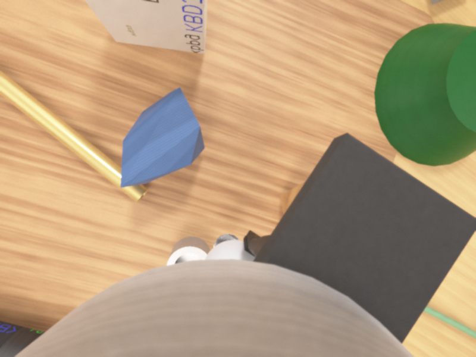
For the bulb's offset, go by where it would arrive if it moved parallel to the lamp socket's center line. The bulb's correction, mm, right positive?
-23.0 mm

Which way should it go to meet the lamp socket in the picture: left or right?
Left

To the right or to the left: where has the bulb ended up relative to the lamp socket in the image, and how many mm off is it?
To the right, 23.0 mm

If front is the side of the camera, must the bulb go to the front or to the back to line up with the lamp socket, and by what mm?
To the back, 12.3 mm.

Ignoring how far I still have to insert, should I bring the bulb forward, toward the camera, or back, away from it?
I should bring it back.
